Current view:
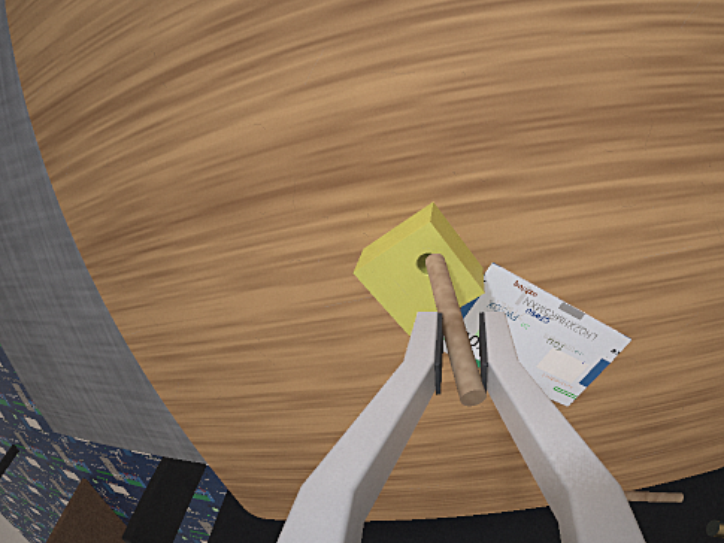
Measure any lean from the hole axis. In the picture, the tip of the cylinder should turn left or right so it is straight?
right
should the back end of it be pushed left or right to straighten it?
left
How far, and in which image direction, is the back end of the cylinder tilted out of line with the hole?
13° to the right
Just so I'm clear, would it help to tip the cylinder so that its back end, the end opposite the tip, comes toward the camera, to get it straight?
Yes
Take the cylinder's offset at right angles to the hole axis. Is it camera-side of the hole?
Yes.
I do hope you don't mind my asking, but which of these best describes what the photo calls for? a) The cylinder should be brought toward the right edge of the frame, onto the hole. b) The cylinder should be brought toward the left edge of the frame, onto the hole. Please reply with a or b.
b
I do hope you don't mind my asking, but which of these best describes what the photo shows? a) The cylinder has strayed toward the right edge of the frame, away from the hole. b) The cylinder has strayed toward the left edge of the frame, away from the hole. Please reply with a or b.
a
